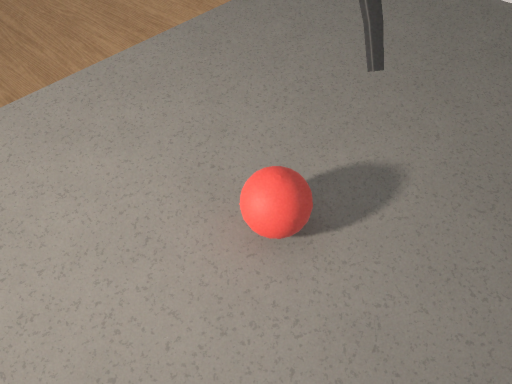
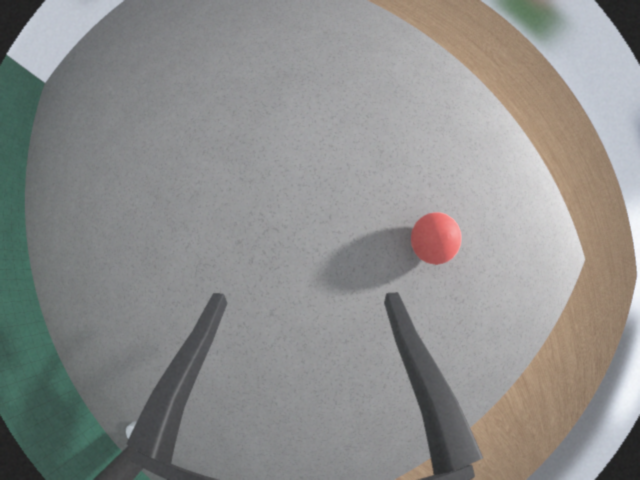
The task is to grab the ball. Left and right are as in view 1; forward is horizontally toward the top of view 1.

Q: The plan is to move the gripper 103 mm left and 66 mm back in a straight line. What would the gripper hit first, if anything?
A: Nothing
